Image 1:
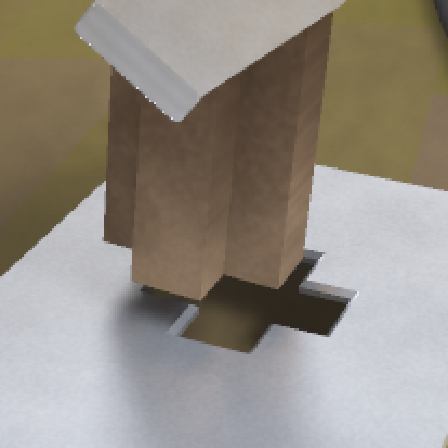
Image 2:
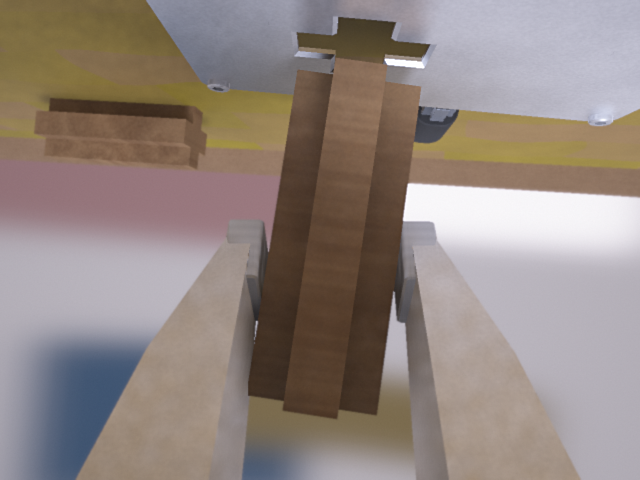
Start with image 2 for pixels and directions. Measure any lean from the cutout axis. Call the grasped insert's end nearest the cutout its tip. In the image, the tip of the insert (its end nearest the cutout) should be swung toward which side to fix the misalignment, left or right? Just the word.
left
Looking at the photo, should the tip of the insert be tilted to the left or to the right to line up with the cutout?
To the left.
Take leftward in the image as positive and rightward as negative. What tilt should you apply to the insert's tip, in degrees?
3.2°
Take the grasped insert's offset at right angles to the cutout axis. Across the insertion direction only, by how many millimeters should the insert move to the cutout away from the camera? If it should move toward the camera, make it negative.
-8.0 mm
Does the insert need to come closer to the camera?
Yes.
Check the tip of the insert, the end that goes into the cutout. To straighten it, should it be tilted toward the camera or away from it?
Toward the camera
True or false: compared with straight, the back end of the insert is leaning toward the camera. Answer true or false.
true
